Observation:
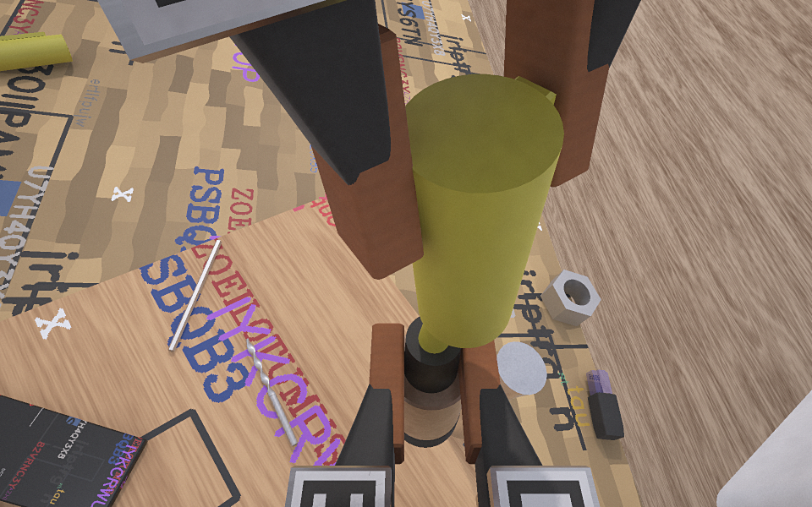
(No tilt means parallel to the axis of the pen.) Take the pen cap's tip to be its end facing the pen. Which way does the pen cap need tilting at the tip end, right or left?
Left
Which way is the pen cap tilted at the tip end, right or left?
Right
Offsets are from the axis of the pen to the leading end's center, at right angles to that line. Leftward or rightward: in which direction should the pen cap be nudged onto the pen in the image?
Leftward
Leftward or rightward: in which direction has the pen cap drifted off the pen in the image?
Rightward
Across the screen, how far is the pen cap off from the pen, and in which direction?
4.7 mm to the right
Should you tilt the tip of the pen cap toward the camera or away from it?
toward
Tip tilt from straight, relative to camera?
4° away from the camera.
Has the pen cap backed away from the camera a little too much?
Yes
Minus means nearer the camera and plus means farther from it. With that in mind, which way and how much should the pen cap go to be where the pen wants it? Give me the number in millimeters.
-3.0 mm
